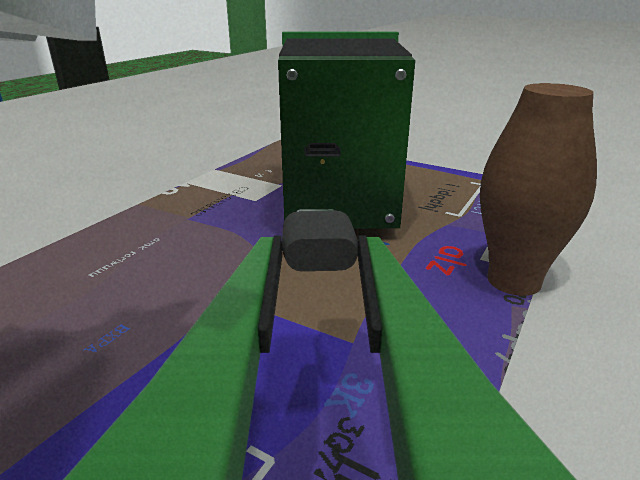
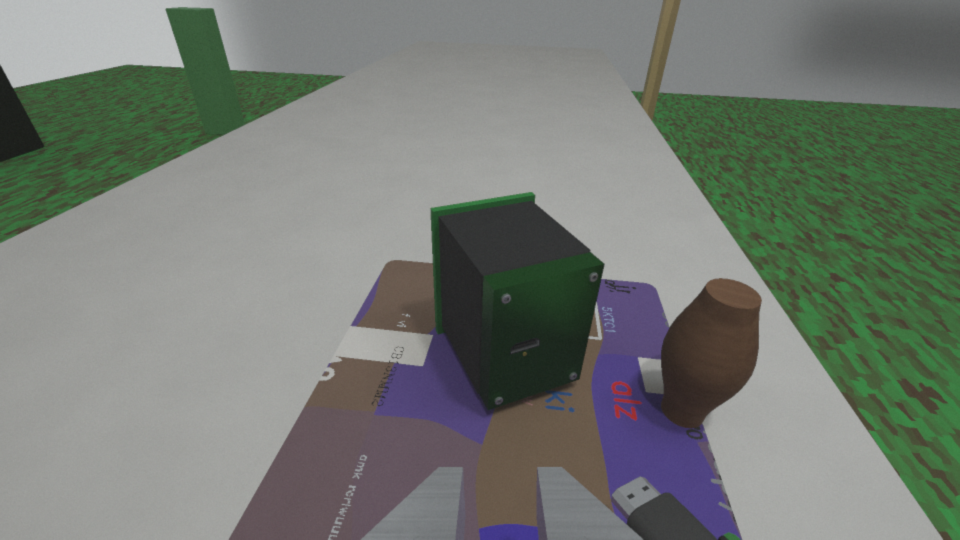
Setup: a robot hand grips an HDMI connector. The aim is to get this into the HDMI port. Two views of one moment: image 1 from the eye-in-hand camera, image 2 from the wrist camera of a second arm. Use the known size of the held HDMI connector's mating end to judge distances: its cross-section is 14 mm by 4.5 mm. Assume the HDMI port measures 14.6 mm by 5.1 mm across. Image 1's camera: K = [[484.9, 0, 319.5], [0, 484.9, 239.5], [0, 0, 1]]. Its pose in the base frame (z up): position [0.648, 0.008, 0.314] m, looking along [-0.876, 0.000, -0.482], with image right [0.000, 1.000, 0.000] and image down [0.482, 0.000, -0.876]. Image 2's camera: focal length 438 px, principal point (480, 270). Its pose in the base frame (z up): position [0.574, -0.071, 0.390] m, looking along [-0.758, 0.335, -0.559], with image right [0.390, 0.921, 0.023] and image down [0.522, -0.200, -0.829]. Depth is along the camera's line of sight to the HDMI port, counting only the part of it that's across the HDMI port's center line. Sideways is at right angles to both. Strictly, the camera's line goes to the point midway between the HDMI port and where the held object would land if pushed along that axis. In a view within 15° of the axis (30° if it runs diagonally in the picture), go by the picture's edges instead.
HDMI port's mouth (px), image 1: (322, 149)
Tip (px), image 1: (315, 216)
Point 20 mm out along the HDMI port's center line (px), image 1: (322, 166)
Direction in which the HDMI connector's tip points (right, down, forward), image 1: [-0.05, -0.33, 0.94]
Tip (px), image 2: (627, 486)
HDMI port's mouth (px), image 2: (525, 345)
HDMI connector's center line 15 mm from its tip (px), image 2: (663, 525)
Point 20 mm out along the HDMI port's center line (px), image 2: (547, 375)
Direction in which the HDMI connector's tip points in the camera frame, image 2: [-0.43, -0.37, 0.82]
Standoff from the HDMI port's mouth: 75.1 mm
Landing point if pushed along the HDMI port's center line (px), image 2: (521, 339)
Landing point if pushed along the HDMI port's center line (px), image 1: (317, 139)
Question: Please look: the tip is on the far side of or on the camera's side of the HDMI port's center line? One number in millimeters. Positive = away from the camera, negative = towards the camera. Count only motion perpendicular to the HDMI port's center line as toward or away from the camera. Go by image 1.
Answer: -4.7
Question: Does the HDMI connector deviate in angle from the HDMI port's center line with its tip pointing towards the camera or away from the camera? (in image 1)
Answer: Away
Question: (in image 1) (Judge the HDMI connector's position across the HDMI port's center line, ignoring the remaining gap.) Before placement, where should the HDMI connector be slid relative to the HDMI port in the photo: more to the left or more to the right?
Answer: It should be slid more to the right.
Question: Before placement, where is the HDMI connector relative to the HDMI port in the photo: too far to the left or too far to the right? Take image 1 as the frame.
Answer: It's too far to the left.
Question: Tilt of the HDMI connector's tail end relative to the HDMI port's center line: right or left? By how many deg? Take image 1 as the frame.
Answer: Right, 3 deg
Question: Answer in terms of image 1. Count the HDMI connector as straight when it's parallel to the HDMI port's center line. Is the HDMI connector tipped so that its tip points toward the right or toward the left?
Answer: Its tip points toward the left.
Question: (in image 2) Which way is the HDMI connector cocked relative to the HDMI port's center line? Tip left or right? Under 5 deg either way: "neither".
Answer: Left
